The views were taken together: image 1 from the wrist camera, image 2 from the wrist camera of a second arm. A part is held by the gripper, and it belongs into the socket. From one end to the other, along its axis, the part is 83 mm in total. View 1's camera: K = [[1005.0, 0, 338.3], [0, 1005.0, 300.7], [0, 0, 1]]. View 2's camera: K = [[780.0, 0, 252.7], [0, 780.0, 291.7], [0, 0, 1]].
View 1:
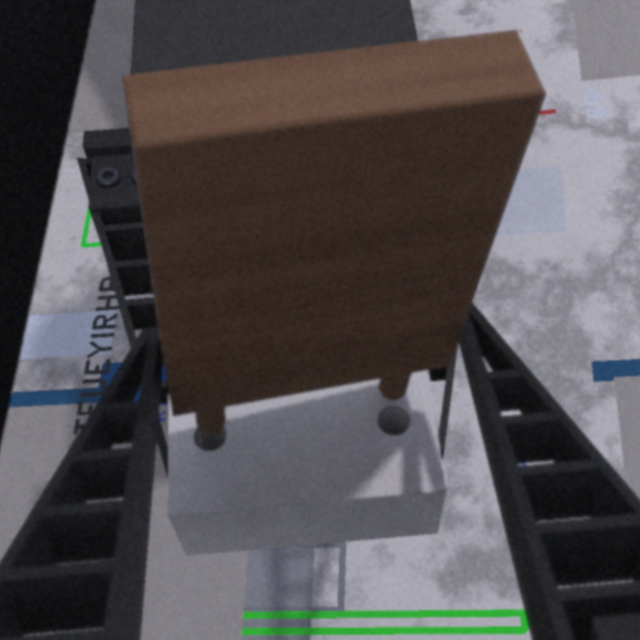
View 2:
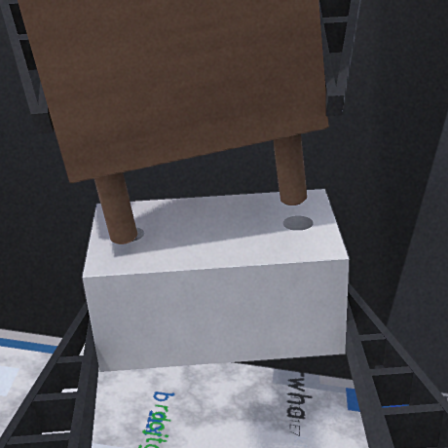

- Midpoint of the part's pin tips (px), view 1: x=303, y=405
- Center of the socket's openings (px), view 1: x=302, y=428
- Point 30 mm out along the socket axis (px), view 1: x=293, y=348
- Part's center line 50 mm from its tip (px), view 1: x=319, y=248
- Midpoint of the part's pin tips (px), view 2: x=210, y=219
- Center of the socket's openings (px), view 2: x=213, y=228
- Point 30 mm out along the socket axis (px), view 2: x=203, y=83
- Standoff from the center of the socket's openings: 4 mm
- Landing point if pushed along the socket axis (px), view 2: x=211, y=235
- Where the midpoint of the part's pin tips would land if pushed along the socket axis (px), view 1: x=304, y=413

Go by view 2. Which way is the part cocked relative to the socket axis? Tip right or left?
Right

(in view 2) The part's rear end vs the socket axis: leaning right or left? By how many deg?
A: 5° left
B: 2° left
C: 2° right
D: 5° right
A

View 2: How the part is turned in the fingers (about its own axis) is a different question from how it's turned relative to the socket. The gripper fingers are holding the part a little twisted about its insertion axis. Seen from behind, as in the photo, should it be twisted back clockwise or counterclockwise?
Clockwise

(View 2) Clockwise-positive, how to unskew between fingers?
+9°

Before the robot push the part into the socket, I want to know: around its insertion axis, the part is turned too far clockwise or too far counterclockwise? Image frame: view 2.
Too far counterclockwise

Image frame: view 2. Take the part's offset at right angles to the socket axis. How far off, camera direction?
3 mm too close to the camera.

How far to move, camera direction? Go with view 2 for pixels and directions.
3 mm away from the camera.
